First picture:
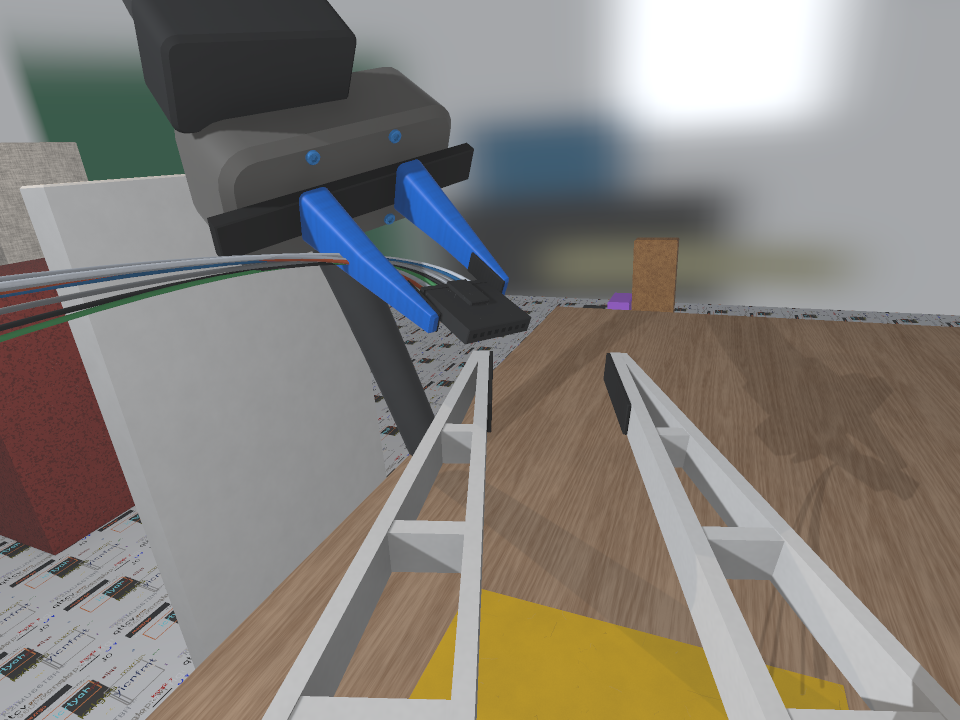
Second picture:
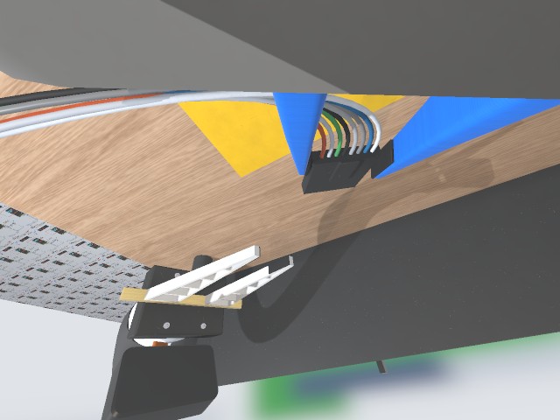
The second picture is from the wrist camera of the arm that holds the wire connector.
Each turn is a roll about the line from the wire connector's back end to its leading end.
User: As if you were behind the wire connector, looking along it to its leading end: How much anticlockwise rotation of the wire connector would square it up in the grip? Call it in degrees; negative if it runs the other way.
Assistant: -14.3
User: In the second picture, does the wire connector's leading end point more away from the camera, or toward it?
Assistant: Away
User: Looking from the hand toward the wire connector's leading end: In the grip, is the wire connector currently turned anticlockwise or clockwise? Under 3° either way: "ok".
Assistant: Anticlockwise
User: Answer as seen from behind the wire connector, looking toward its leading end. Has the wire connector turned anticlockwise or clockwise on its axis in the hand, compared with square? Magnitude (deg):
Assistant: 14.3° anticlockwise
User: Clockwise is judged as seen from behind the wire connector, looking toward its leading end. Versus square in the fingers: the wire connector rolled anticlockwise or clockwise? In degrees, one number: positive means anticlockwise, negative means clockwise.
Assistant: 14.3
